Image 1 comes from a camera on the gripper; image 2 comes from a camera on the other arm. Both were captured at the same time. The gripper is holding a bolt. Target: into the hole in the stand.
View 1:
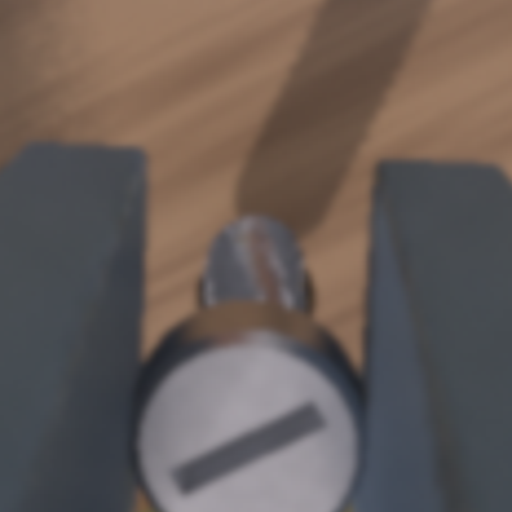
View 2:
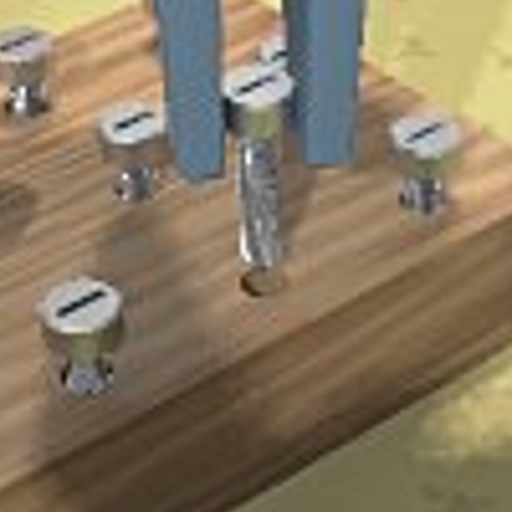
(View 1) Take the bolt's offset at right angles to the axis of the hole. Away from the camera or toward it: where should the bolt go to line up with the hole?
Away from it
